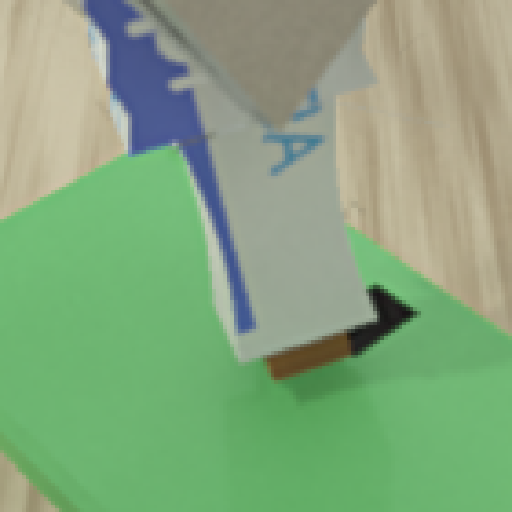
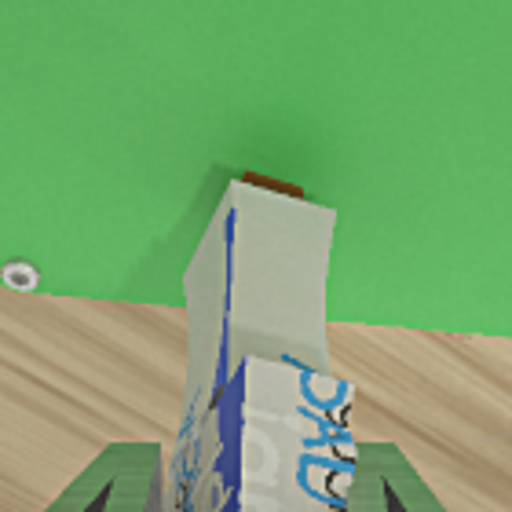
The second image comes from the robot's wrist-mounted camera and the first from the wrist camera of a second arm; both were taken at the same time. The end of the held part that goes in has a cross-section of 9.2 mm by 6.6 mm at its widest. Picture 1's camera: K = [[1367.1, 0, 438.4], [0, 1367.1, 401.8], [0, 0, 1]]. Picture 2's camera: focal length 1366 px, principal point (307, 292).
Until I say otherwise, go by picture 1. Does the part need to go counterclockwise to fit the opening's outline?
Yes
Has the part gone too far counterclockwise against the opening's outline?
No
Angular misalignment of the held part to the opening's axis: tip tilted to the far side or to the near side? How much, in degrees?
6° to the near side
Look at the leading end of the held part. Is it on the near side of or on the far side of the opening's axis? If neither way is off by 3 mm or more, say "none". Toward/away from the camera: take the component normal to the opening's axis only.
near side
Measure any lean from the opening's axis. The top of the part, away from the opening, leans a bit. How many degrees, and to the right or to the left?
4° to the left
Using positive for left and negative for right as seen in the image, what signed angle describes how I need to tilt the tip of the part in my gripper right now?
4°
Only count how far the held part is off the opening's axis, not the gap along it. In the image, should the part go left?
No
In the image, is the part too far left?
Yes
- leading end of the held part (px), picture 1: (304, 353)
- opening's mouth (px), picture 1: (365, 319)
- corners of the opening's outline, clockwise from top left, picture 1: (310, 325), (376, 282), (420, 313), (354, 359)
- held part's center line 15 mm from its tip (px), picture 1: (278, 244)
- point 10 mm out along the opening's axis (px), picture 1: (358, 254)
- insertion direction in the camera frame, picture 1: [0.04, 0.67, 0.74]
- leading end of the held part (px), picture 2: (259, 205)
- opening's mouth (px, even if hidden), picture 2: (259, 258)
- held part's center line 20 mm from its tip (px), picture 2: (254, 345)
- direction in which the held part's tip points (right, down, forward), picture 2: [0.00, -0.73, 0.68]
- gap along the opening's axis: 0.7 mm
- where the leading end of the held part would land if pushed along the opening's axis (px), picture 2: (260, 201)
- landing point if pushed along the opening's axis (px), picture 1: (304, 357)
